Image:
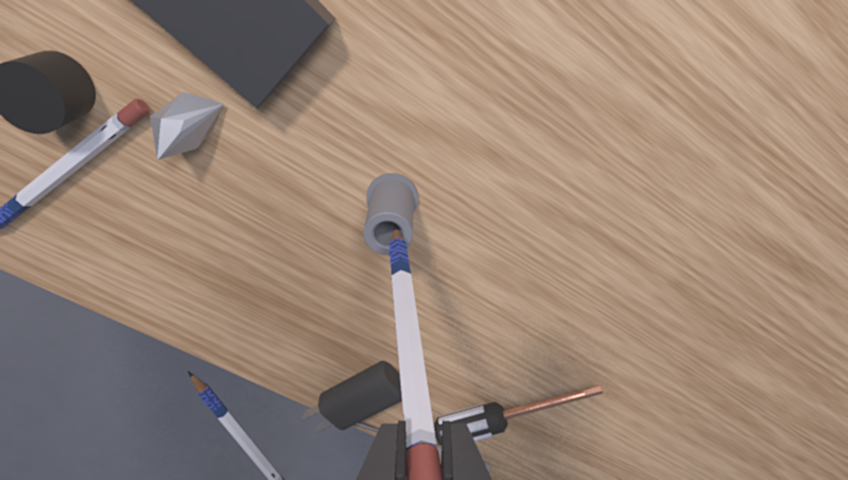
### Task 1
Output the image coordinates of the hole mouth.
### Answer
(387, 234)

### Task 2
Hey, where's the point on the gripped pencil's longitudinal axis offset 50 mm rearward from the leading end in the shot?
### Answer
(404, 302)

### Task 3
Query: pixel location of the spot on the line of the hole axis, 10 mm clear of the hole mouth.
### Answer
(386, 247)

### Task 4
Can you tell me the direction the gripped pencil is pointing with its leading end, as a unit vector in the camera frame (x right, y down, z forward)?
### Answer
[-0.10, -0.49, 0.86]

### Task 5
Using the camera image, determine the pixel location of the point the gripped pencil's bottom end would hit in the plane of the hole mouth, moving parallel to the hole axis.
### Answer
(395, 225)

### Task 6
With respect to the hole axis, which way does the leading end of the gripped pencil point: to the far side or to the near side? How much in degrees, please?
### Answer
far side, 1°

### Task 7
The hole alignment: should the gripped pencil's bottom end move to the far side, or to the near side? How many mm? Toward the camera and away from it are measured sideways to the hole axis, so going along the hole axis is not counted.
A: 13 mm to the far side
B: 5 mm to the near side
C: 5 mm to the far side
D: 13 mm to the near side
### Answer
C

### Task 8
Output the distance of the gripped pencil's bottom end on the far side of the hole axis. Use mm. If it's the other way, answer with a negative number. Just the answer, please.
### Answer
-5

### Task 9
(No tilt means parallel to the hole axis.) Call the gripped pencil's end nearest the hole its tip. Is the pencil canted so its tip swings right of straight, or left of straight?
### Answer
Left
